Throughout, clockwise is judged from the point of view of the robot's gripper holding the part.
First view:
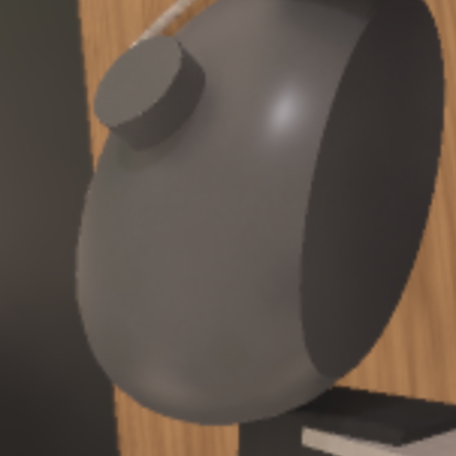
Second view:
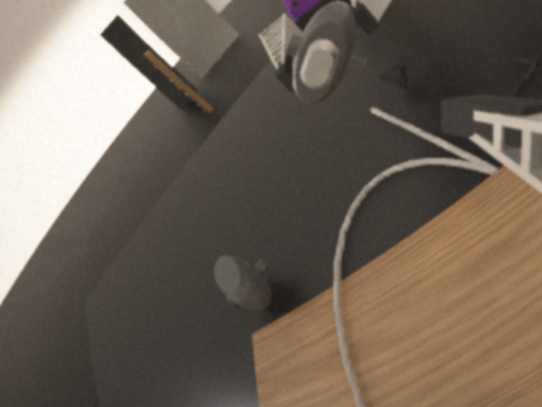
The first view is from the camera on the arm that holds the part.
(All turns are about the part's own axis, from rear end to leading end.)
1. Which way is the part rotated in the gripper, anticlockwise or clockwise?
clockwise
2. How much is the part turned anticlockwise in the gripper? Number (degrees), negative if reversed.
-31
